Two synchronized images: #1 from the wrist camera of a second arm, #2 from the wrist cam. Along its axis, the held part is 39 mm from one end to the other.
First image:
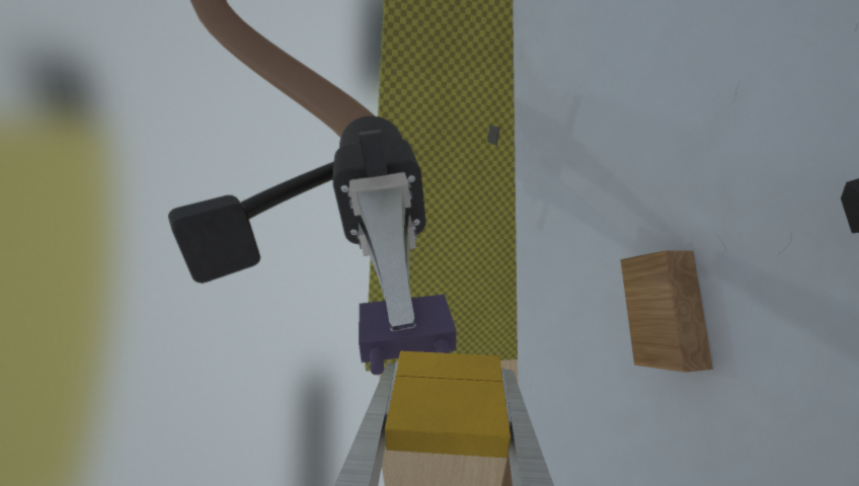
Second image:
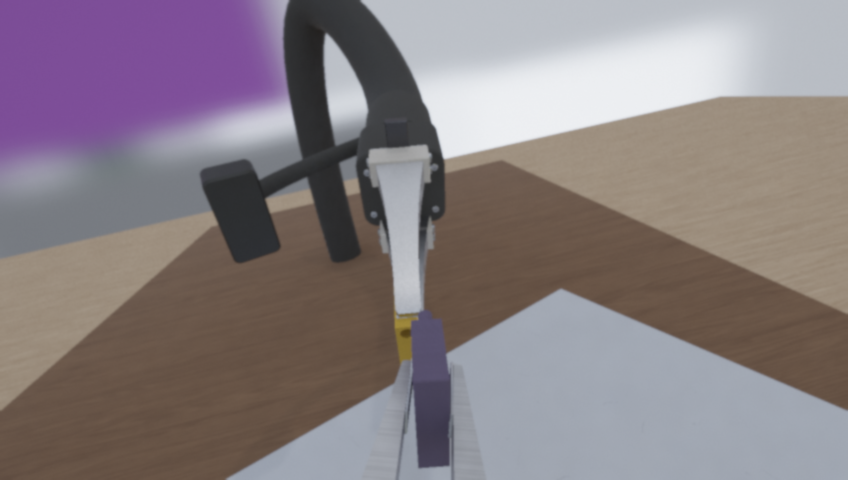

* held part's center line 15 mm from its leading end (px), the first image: (408, 340)
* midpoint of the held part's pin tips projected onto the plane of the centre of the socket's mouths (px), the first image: (410, 376)
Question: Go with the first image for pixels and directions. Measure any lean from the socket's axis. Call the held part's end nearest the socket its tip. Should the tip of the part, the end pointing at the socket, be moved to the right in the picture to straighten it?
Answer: No
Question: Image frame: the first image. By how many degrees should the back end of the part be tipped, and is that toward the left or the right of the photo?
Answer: 12°, toward the right.
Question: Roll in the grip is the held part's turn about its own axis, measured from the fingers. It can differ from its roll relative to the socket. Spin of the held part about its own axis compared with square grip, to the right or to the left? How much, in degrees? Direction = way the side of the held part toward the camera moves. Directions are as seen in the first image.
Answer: 4° right
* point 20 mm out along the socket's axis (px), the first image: (450, 328)
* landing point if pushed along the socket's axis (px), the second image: (424, 330)
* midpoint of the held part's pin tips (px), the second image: (425, 341)
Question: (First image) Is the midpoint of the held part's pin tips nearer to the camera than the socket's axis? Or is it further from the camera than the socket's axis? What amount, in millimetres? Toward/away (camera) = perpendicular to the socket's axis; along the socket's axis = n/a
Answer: 8 mm further
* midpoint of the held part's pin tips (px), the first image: (411, 366)
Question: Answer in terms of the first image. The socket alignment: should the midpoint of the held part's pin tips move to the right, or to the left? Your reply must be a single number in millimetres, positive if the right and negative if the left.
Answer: 14
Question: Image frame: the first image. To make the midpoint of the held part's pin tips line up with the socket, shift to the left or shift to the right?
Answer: right
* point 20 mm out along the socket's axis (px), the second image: (411, 396)
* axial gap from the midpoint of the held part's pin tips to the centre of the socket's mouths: 5 mm
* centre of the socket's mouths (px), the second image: (409, 352)
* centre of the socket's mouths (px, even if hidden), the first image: (449, 363)
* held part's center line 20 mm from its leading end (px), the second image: (429, 380)
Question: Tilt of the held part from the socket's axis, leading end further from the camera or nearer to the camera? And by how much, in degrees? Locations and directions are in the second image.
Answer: 12° further
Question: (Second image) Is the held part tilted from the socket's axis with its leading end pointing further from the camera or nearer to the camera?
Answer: further
